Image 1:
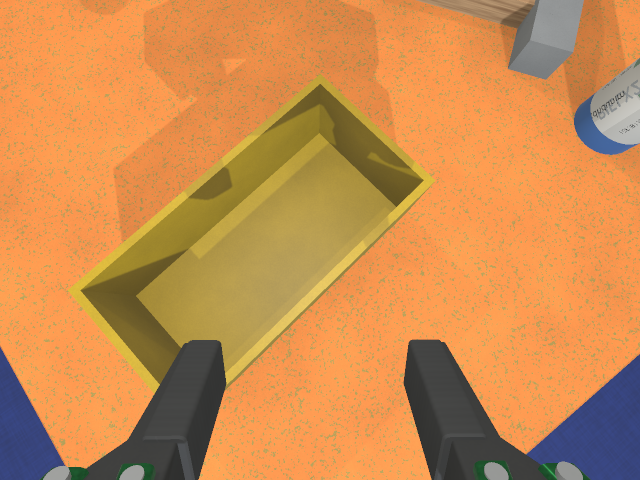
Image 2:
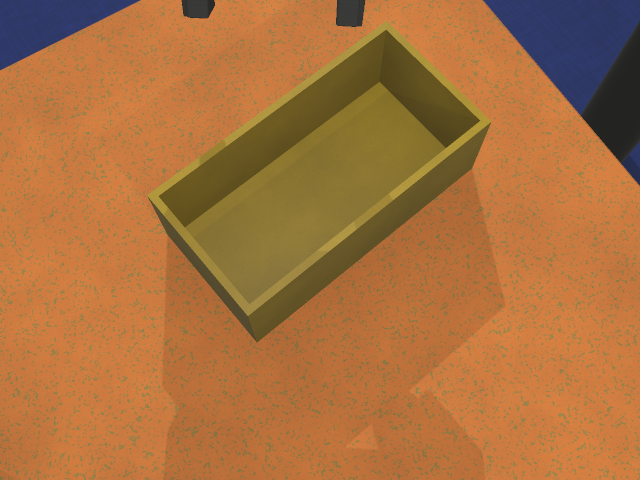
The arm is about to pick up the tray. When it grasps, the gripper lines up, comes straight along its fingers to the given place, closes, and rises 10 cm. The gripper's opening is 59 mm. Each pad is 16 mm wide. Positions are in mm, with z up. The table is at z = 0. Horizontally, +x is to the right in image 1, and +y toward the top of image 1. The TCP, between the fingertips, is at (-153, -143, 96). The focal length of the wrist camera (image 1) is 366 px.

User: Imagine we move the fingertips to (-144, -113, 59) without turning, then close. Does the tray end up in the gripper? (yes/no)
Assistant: no
